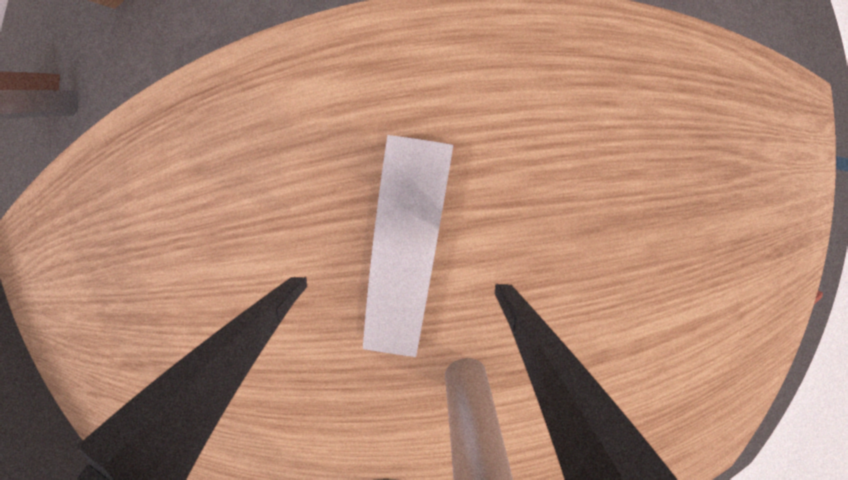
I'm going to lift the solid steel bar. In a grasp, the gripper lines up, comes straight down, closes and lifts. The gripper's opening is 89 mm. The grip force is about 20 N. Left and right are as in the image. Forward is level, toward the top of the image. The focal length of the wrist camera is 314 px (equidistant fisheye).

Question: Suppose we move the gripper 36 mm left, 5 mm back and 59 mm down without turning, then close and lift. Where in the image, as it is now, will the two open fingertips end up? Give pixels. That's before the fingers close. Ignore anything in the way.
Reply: (289, 252) and (419, 257)

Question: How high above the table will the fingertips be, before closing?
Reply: 11 mm

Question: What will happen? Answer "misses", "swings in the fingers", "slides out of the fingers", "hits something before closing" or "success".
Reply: hits something before closing
